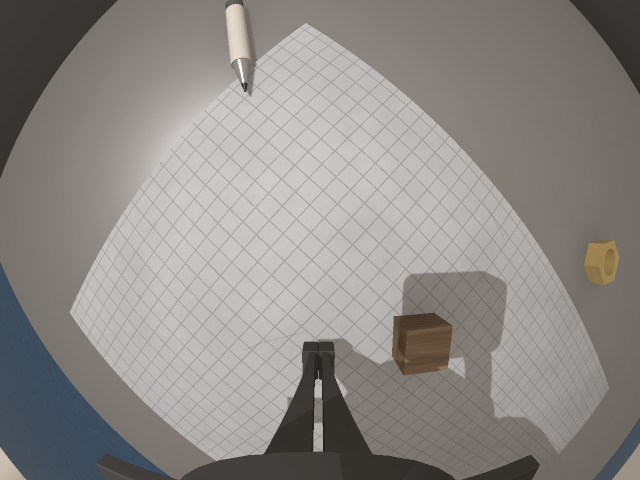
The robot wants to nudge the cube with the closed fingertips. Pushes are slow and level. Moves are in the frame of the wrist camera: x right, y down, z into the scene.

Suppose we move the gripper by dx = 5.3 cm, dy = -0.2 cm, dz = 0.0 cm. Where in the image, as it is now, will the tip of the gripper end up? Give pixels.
[407, 347]

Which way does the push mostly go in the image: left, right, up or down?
right

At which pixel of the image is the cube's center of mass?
[420, 342]

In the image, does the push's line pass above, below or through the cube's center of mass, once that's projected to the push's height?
Through it

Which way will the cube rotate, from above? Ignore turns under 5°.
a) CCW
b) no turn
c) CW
b

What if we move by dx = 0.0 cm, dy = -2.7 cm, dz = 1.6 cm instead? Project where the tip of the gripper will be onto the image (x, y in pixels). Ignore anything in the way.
[318, 304]

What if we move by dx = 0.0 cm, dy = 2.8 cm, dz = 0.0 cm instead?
[318, 395]

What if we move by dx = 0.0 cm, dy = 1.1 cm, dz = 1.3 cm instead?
[319, 362]
